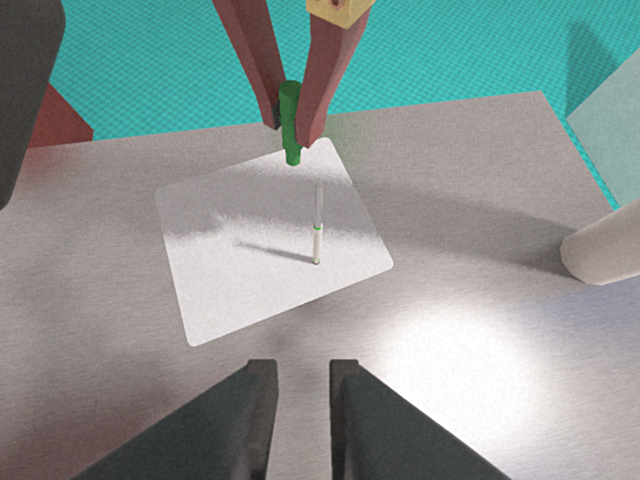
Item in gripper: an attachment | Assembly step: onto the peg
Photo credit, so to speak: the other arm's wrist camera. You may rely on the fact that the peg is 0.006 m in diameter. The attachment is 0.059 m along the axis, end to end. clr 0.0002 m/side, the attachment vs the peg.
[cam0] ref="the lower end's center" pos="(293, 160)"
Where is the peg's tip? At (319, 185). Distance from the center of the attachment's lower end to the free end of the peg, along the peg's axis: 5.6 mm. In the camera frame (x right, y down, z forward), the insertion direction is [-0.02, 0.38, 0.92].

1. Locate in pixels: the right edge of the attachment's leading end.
(300, 160)

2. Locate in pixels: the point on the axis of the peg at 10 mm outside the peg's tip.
(319, 177)

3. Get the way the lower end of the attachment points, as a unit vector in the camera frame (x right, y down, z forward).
[-0.07, 0.42, 0.91]

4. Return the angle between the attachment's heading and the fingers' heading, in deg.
3.4°

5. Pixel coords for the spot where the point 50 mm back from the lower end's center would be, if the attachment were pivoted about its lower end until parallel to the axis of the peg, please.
(288, 104)

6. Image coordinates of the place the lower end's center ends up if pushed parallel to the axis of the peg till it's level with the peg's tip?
(293, 165)

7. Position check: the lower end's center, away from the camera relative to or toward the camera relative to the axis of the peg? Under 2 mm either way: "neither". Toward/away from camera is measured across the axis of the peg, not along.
away

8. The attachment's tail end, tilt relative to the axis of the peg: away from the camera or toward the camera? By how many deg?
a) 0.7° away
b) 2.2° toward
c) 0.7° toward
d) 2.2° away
d

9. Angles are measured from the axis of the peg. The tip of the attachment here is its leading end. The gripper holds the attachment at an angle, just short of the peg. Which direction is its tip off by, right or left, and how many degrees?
Left, 2.6 degrees
